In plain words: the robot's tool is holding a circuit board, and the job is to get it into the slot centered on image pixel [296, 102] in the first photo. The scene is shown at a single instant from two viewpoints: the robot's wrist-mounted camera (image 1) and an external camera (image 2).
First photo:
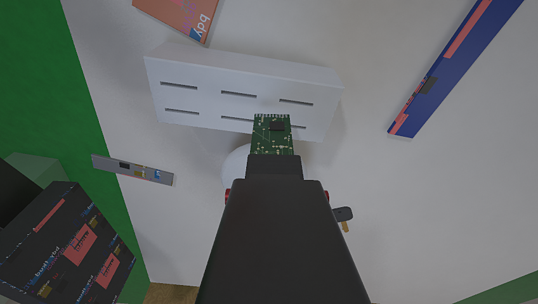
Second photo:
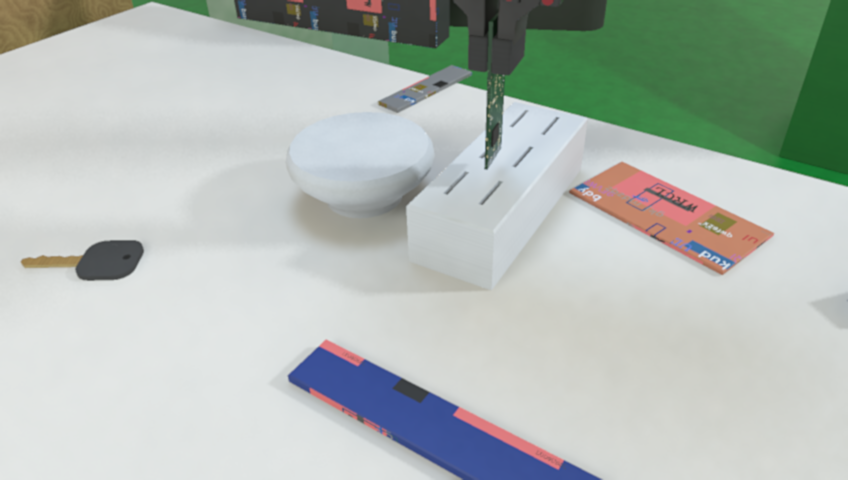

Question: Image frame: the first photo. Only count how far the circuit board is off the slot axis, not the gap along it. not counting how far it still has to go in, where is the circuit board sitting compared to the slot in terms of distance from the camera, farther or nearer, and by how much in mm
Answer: farther, 2 mm
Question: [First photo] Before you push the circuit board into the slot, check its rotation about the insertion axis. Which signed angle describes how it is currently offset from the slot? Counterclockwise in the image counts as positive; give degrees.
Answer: +7°
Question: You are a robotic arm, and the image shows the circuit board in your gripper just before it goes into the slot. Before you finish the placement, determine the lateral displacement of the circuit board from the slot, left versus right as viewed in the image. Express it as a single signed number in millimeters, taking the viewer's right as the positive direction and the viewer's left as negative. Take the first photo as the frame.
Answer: -16 mm
